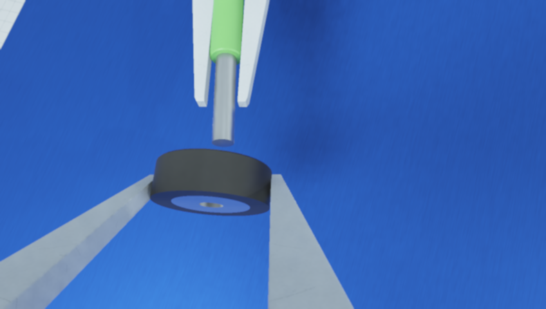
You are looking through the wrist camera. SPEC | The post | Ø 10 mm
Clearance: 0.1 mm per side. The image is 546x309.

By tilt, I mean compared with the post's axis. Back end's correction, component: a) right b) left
a
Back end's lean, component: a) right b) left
b
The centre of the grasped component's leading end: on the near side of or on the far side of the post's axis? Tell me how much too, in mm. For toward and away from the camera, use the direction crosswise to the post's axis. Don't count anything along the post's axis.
Far side, 3.7 mm
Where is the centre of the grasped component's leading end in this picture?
(215, 167)
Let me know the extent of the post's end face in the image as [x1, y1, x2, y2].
[211, 139, 234, 147]
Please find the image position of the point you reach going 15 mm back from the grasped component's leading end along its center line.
(211, 200)
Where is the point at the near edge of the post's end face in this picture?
(223, 139)
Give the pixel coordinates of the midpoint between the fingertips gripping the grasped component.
(216, 180)
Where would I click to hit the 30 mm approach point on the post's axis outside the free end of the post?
(220, 209)
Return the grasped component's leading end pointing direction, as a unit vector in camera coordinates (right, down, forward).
[0.06, -0.94, 0.33]
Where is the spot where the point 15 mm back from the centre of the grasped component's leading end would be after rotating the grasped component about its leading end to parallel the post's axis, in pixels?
(213, 200)
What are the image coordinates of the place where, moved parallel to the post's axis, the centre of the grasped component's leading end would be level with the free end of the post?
(216, 145)
